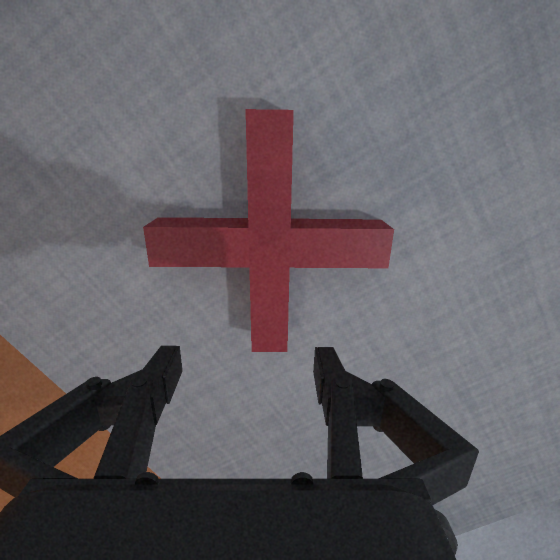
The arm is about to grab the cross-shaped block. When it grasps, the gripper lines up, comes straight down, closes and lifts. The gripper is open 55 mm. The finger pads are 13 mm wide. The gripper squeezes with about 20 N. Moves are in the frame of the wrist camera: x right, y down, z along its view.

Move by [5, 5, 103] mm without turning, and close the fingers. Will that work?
Yes.
